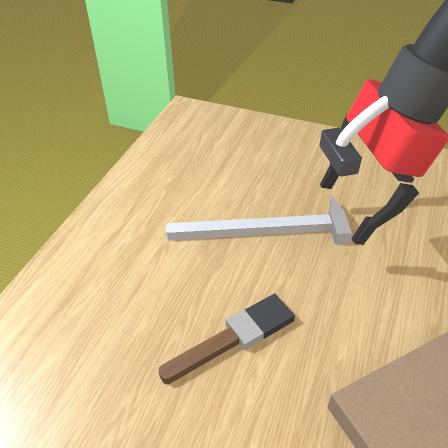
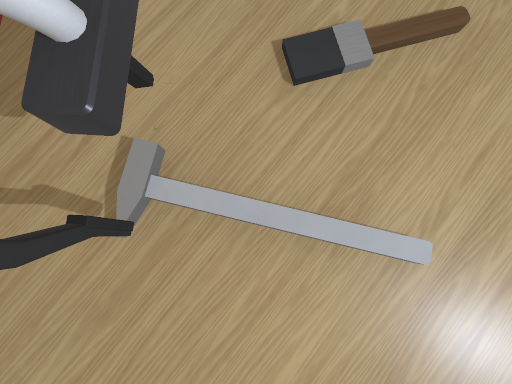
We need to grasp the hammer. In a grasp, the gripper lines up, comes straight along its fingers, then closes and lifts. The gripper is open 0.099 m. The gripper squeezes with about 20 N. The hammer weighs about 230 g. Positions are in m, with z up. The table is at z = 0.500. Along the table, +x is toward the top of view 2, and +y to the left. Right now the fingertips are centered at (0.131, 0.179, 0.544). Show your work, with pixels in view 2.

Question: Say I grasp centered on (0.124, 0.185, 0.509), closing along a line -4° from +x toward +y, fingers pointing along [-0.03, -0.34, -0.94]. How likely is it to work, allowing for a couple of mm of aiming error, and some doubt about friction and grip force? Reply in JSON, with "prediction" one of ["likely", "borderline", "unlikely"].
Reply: Open fingertips: (134, 232) and (150, 115)
Their height above the table: 0.009 m
Way in: a finger hits the hammer at (116, 231).
Answer: {"prediction": "unlikely"}
